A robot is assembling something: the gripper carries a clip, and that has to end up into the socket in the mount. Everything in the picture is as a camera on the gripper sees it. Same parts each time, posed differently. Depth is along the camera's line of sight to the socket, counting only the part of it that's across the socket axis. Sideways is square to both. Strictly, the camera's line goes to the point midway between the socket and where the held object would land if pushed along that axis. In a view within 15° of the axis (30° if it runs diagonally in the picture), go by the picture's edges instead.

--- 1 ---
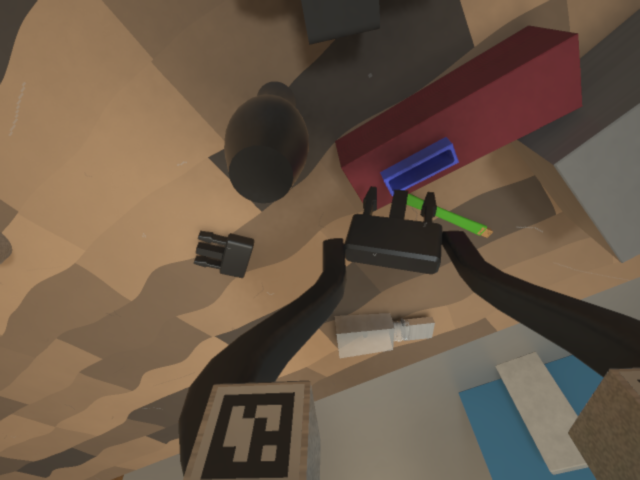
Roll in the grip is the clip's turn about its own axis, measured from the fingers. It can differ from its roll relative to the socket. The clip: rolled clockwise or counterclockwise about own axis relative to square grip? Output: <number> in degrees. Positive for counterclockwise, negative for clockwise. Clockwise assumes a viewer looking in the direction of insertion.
1
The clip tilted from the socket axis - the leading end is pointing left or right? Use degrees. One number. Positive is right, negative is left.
22
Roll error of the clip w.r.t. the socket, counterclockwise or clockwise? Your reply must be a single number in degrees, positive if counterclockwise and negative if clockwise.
-26

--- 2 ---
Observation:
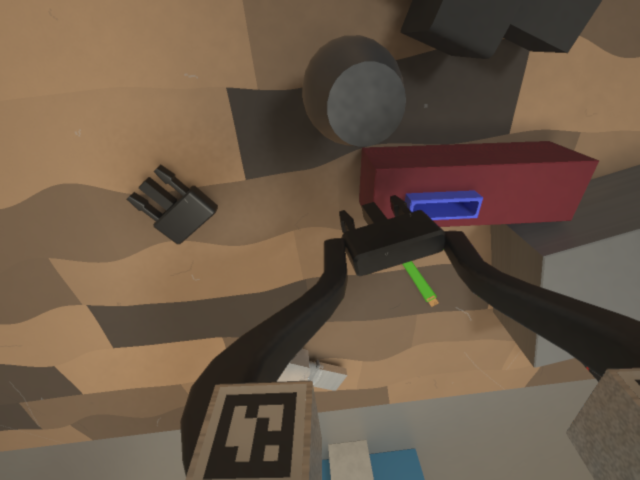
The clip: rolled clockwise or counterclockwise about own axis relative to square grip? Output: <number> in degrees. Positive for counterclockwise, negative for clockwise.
8
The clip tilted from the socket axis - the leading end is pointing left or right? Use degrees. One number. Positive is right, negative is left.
-6
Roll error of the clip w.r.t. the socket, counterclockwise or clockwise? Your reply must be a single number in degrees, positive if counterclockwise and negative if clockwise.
12

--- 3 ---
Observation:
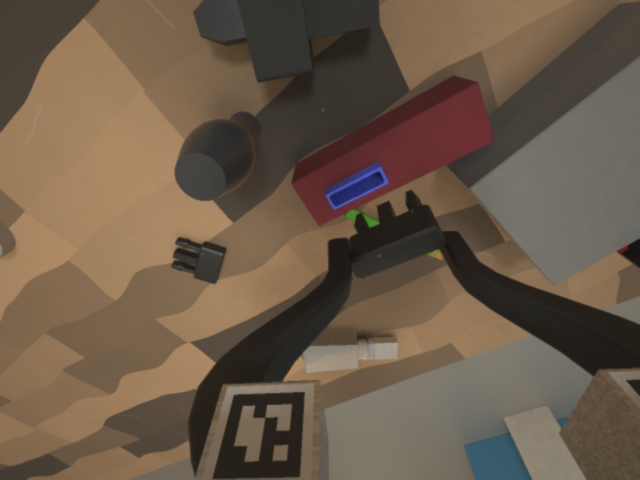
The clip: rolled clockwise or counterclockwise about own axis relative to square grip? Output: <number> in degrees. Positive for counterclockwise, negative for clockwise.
25
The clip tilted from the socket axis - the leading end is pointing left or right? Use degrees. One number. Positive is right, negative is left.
4
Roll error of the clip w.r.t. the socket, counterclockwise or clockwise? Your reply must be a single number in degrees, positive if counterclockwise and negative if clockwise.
1

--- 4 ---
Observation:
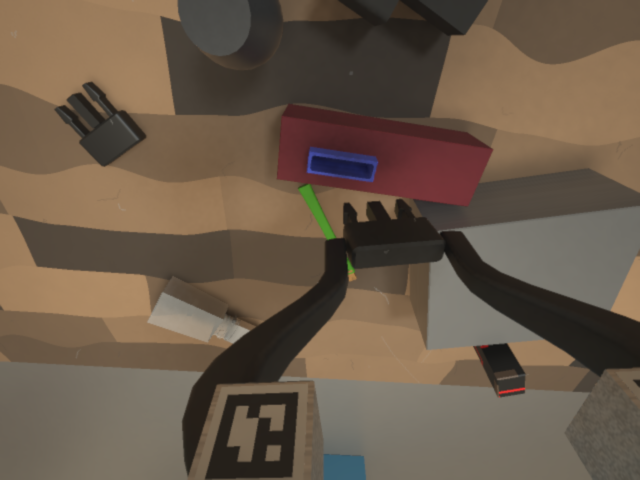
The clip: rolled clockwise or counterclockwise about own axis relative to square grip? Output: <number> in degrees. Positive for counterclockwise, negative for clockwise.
-4
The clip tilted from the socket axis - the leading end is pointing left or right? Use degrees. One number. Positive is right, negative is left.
-7
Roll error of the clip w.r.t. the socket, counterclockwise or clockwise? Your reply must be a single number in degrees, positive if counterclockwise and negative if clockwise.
9

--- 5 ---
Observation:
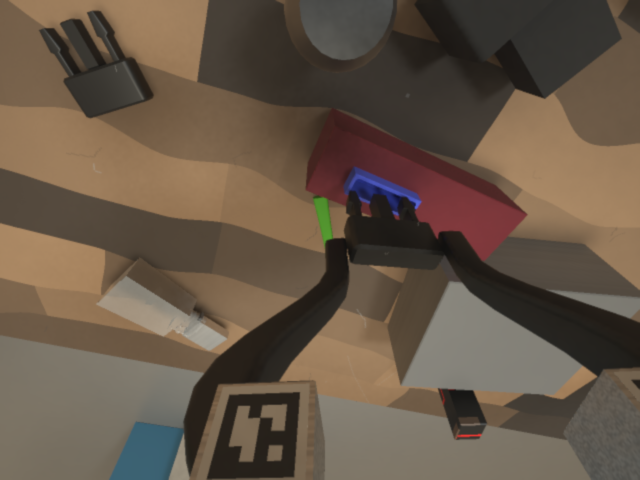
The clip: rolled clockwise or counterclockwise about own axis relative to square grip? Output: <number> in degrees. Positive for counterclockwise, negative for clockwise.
-15
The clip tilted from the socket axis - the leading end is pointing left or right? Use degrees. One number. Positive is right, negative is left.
0
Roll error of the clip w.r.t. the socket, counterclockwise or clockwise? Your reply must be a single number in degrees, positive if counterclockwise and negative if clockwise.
14

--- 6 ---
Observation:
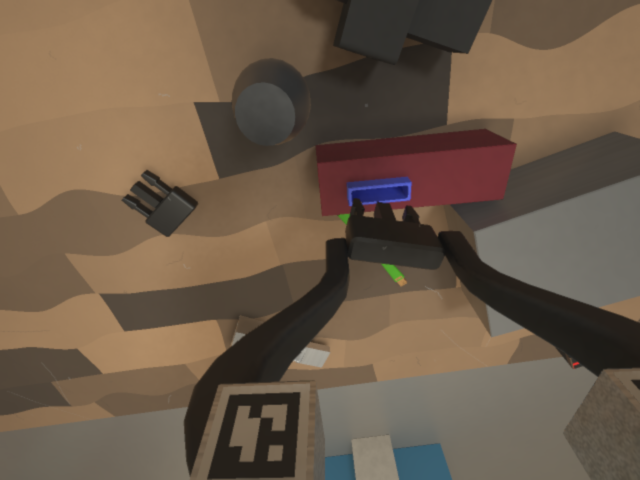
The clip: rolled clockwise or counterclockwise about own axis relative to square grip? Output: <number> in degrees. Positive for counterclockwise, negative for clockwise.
-13
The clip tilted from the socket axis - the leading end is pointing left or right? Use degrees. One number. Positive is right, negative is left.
3
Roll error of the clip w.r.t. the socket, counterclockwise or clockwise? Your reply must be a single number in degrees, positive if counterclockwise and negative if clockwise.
-13

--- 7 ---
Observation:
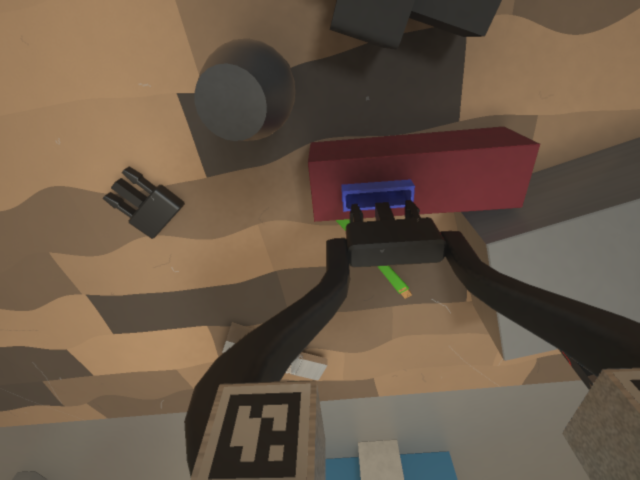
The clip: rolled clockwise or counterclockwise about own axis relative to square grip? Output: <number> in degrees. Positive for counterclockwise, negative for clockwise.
0
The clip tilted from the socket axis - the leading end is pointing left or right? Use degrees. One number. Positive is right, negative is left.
0
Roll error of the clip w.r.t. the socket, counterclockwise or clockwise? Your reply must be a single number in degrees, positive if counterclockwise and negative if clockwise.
0

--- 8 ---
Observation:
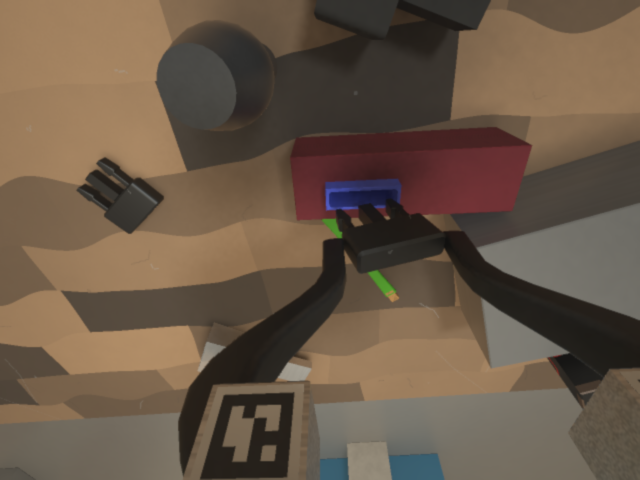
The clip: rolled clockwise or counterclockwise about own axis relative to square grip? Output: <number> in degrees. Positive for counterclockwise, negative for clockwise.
0
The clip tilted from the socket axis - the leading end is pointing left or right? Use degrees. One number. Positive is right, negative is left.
-16
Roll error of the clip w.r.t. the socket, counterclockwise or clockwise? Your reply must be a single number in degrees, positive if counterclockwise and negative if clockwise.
2
